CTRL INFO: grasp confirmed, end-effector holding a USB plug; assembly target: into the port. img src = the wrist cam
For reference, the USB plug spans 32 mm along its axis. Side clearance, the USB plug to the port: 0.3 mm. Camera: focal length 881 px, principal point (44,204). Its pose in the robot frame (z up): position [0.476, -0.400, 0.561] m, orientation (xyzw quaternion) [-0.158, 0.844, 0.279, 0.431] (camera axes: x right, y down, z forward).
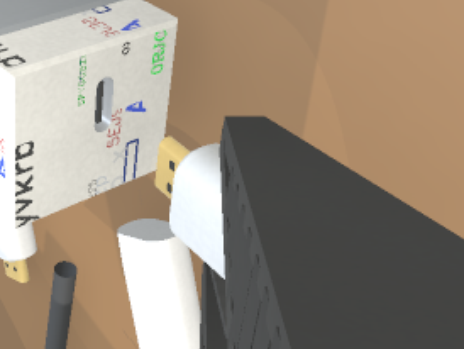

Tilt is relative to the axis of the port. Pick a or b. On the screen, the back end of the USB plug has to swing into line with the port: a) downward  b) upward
b
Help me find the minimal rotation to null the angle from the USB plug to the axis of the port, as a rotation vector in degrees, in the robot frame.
[0, -5, 1]
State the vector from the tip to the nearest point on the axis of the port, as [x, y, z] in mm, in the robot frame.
[0.1, -2.9, 0.5]
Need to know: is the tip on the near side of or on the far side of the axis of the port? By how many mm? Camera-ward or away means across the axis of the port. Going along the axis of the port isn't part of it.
far side, 2.3 mm
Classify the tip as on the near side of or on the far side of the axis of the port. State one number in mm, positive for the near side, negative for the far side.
-2.3
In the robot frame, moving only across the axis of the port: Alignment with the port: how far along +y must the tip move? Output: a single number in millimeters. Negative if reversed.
-2.9
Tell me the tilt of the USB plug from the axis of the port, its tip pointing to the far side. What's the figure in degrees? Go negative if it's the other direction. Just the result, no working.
3
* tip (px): (163,161)
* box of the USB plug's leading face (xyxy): [153, 135, 172, 186]
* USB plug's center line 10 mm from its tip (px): (210,200)
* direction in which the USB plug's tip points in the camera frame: [-0.51, -0.53, 0.68]
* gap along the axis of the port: 12.5 mm
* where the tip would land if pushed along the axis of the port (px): (105,121)
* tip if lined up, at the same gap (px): (162,144)
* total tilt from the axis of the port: 5 degrees
